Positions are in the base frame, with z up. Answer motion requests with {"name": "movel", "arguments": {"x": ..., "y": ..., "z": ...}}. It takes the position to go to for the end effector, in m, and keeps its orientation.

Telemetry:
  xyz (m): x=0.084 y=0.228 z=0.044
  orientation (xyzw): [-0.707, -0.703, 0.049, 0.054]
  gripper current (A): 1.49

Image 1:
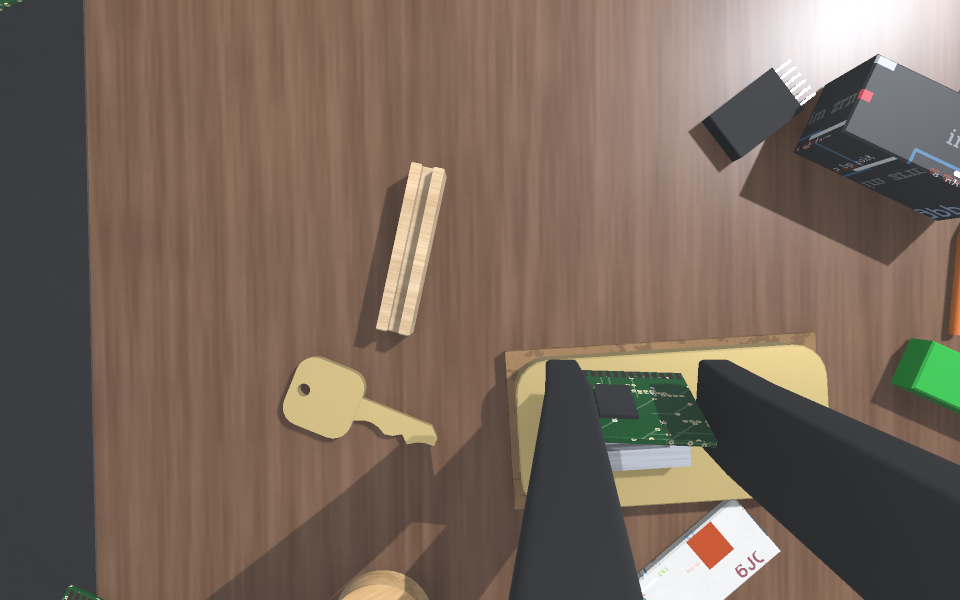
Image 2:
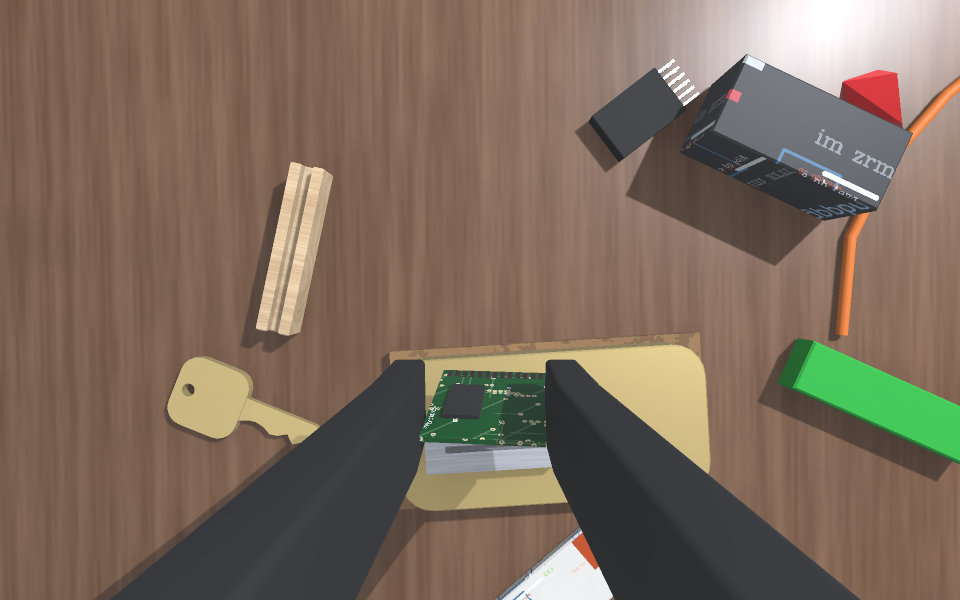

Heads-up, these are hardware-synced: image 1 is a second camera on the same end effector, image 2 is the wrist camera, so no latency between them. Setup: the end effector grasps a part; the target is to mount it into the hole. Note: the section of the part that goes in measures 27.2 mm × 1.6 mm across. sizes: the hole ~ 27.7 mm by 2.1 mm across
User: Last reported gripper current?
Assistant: 1.49 A
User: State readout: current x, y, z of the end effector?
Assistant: x=0.084 y=0.228 z=0.044
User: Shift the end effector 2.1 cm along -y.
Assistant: {"name": "movel", "arguments": {"x": 0.084, "y": 0.207, "z": 0.044}}
